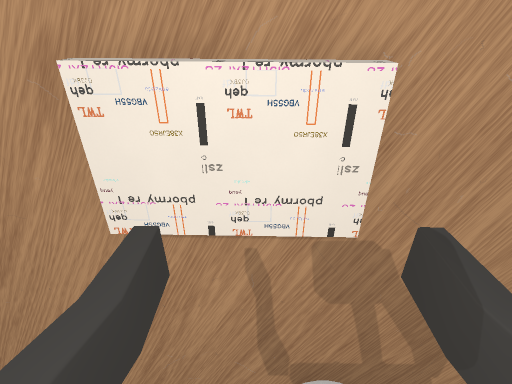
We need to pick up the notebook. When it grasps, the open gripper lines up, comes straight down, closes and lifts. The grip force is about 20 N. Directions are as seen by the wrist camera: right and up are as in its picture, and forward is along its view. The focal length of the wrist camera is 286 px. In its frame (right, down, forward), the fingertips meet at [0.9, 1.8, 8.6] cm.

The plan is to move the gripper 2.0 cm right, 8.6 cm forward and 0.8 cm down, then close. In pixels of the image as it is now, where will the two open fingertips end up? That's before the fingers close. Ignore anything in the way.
[243, 236] and [365, 237]

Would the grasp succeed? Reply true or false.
false

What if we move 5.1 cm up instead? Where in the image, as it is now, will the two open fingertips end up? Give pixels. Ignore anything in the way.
[164, 84] and [408, 83]

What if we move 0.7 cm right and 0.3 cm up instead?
[188, 243] and [432, 244]
